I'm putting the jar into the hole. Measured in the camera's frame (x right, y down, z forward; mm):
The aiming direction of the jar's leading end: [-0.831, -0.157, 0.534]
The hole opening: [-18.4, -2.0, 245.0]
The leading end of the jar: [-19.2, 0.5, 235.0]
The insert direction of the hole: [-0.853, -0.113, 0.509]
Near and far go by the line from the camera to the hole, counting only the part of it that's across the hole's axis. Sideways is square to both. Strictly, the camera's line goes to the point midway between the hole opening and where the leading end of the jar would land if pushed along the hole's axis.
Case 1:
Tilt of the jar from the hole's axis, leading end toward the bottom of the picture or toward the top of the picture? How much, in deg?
Up, 3°
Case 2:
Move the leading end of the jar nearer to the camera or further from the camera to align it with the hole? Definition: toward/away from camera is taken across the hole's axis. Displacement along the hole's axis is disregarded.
Further
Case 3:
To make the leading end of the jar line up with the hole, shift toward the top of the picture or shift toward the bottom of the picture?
Up
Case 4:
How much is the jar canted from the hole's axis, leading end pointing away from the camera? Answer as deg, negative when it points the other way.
2
